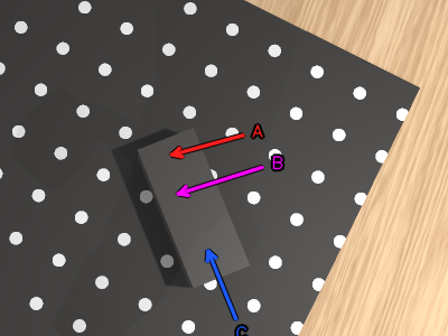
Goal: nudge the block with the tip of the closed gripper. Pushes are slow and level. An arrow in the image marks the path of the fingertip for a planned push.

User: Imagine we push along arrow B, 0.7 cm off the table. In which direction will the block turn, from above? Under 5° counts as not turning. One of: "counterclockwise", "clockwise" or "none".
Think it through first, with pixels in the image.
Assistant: The push goes from (262, 167) to (178, 193).
In the image, it goes mostly left.
The center of mass is at (191, 209).
The push's line passes above the center of mass.
Pushing left, above the center of mass, turns it counterclockwise.
Answer: counterclockwise
